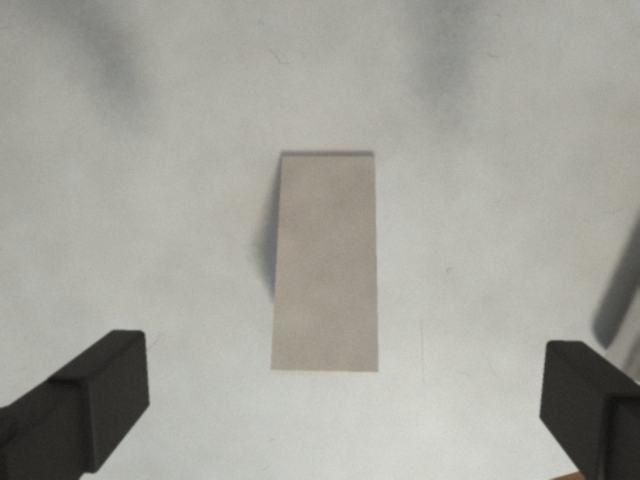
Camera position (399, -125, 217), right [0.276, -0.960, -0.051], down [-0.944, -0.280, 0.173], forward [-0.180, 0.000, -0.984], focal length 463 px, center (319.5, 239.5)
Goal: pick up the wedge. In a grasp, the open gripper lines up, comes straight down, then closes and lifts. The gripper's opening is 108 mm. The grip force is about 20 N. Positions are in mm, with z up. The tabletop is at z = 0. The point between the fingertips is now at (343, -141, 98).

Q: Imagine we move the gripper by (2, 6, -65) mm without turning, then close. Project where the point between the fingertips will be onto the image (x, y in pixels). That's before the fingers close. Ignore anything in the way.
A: (330, 294)

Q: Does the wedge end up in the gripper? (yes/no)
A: yes

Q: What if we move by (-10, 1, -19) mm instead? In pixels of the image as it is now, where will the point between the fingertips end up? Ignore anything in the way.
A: (328, 374)

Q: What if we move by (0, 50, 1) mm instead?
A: (164, 324)

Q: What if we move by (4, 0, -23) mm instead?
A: (344, 330)

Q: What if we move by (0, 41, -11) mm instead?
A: (210, 319)

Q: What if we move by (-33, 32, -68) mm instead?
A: (248, 349)

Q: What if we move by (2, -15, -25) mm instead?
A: (387, 345)

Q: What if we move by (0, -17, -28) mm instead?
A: (391, 351)

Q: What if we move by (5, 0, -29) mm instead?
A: (345, 321)
